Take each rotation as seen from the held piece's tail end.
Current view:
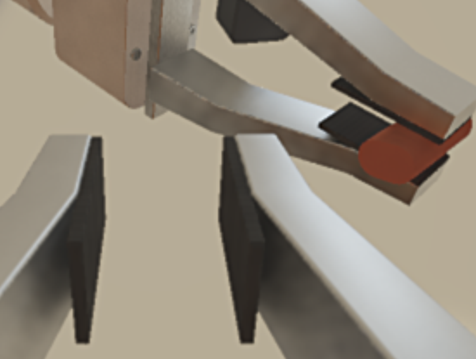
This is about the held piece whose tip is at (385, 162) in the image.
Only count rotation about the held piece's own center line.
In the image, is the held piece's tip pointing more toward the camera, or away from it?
toward

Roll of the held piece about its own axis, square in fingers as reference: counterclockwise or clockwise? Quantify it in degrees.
18 deg clockwise
